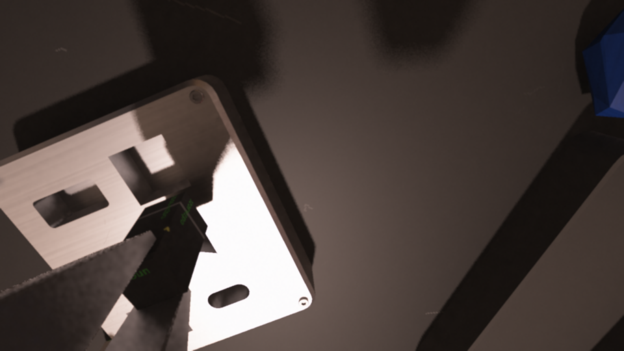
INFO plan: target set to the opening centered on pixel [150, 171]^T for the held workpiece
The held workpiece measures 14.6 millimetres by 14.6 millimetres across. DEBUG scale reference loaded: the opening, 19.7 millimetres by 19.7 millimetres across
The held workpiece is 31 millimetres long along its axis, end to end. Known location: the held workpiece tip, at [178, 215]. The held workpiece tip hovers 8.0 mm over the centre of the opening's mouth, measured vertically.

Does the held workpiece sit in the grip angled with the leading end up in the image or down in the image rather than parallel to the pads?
up
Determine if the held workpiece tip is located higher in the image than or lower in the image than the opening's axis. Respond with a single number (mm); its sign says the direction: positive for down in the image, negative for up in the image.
13
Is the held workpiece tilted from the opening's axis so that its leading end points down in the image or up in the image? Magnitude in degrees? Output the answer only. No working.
5.4° up
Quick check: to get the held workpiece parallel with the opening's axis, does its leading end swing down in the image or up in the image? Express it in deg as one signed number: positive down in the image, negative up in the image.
5.4
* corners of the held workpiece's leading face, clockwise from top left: [150, 207], [185, 193], [205, 223], [171, 236]
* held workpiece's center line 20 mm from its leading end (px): [159, 254]
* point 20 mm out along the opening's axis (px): [124, 196]
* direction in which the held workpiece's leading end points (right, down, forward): [-0.10, -0.44, 0.89]
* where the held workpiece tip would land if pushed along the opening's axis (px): [184, 204]
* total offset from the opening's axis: 16 mm
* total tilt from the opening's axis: 5.5°
